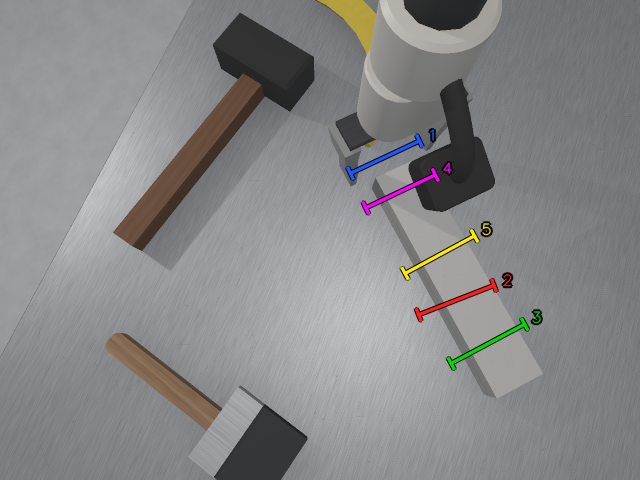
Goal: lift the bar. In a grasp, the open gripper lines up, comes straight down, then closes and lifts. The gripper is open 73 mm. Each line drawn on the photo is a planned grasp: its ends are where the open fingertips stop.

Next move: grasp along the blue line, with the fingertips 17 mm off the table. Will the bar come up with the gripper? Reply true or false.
false
